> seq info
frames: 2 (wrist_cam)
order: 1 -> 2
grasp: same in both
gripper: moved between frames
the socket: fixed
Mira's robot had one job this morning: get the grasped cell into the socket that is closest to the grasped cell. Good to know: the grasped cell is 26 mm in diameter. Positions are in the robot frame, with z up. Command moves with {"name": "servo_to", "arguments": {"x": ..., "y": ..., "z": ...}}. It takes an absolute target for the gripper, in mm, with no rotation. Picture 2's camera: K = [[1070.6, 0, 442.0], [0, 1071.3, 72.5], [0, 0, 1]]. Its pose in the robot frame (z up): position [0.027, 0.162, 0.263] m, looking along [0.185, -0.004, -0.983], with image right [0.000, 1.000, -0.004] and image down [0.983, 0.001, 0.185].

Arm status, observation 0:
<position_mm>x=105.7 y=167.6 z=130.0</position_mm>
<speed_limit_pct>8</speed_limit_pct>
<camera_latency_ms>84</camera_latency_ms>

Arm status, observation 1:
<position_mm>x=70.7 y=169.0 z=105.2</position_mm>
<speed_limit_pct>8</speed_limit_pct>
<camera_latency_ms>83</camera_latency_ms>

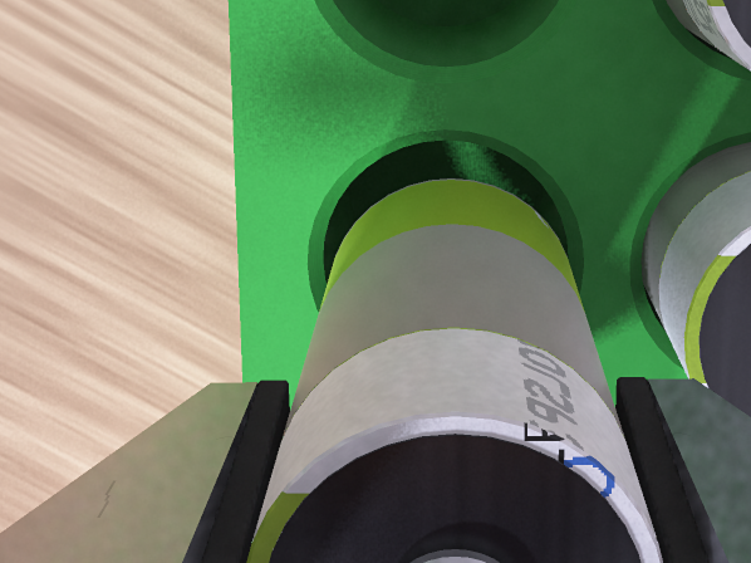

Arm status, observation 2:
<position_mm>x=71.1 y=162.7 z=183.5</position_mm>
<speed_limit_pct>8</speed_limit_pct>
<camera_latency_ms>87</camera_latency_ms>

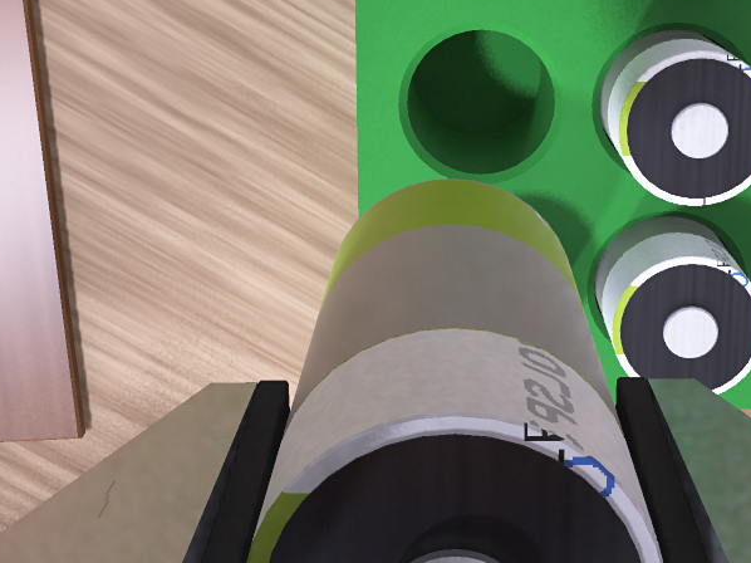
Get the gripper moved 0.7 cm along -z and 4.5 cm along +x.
{"name": "servo_to", "arguments": {"x": 116.1, "y": 162.7, "z": 176.5}}
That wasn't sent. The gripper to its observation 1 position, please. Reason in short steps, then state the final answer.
Now at x=71.1 y=162.7 z=183.5
Move by x=-0.4 y=6.3 z=-78.3
x: 71.1 - 0.4 = 70.7
y: 162.7 + 6.3 = 169.0
z: 183.5 - 78.3 = 105.2
=> {"name": "servo_to", "arguments": {"x": 70.7, "y": 169.0, "z": 105.2}}
